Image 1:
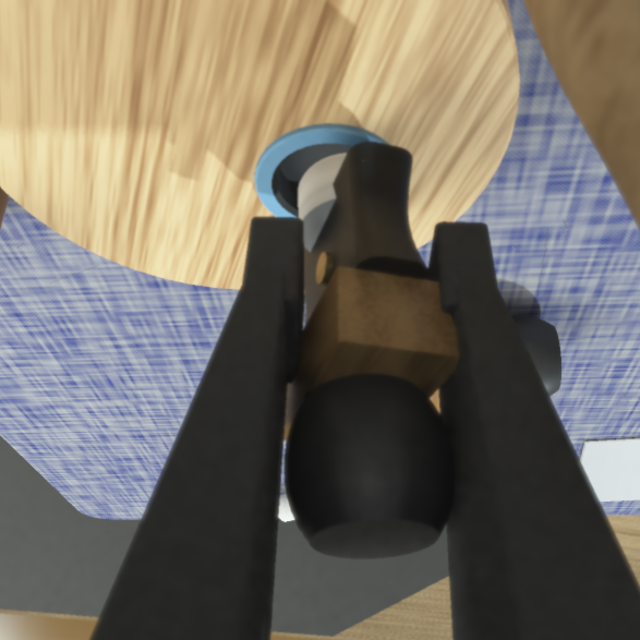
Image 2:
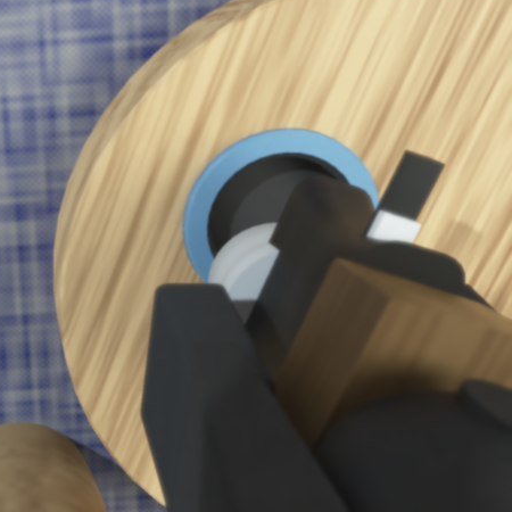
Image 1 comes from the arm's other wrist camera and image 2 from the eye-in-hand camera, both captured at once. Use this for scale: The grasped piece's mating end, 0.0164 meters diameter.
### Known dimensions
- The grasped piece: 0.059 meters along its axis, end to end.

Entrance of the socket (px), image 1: (329, 186)
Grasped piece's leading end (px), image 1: (347, 187)
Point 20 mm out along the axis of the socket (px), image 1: (328, 279)
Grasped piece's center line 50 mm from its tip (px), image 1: (369, 474)
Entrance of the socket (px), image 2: (282, 224)
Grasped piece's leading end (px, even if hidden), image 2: (270, 279)
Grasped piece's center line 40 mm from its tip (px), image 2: (411, 478)
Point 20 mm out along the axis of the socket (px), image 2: (347, 286)
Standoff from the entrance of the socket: 5.4 mm
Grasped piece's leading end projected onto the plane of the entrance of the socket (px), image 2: (256, 263)
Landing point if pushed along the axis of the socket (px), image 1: (347, 163)

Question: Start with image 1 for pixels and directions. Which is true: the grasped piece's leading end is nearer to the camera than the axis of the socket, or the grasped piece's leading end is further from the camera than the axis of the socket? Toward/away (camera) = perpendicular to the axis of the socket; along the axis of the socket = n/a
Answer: Nearer

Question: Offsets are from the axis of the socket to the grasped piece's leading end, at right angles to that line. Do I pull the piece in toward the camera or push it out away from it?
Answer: Push it out away from the camera, 5.6 mm.

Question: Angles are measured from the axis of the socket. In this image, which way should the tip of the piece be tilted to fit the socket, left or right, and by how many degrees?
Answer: Right, 3.0 degrees
